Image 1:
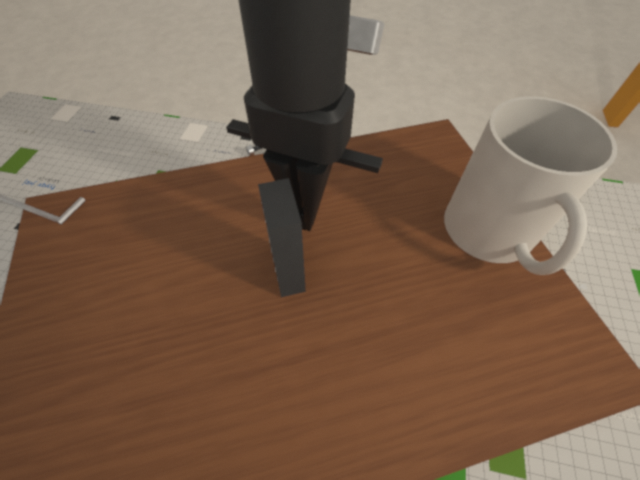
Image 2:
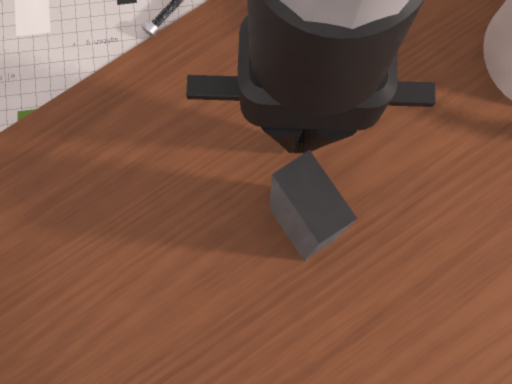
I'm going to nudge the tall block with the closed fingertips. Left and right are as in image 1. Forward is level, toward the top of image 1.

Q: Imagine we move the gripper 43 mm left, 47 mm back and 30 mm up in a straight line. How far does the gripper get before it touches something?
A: About 10 mm
